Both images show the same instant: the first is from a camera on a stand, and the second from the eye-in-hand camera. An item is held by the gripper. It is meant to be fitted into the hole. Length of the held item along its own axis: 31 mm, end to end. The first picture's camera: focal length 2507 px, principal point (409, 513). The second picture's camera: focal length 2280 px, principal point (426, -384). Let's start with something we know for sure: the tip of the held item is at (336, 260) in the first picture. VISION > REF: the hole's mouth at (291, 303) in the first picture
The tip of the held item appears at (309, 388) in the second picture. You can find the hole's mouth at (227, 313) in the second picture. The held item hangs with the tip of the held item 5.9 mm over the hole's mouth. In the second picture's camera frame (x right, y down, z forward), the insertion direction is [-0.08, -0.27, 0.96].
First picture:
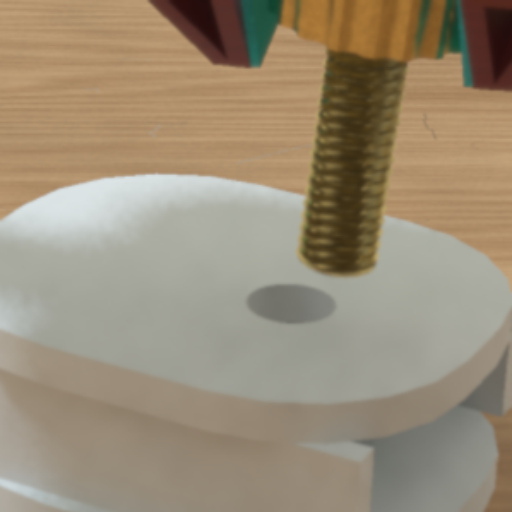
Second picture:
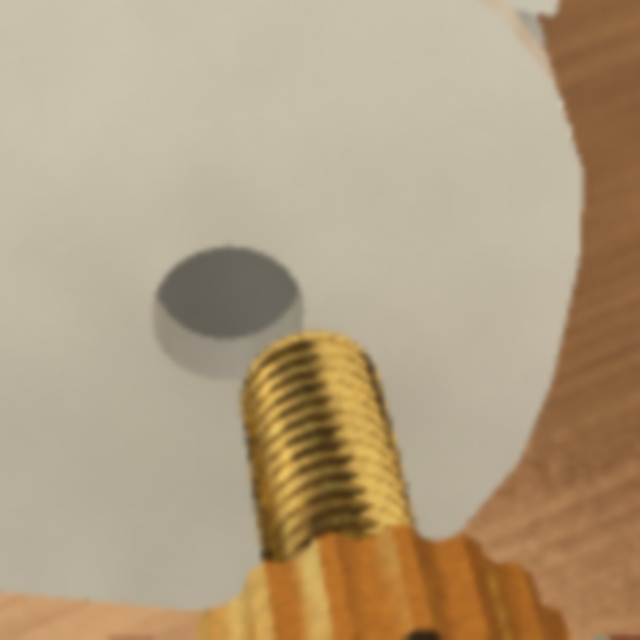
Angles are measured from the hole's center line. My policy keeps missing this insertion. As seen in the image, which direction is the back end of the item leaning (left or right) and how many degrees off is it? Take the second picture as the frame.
Right, 5 degrees
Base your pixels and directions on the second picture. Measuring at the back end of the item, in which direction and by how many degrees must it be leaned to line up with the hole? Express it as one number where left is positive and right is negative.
+5°
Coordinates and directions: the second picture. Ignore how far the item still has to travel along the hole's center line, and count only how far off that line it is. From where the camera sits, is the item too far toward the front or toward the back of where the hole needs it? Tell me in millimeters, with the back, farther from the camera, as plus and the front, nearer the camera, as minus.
+1.2 mm
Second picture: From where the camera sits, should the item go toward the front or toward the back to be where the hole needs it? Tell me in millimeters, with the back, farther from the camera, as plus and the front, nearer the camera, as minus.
-1.2 mm
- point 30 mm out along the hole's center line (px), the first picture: (306, 8)
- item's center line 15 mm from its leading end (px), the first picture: (358, 115)
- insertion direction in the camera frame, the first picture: [-0.07, 0.86, 0.51]
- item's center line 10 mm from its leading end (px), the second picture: (332, 503)
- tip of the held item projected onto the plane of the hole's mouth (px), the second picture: (306, 327)
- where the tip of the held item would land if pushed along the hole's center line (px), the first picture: (332, 316)
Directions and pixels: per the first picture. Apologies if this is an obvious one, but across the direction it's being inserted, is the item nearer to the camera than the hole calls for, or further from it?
nearer
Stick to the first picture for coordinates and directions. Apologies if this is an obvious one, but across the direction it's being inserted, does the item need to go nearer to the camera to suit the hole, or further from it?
further
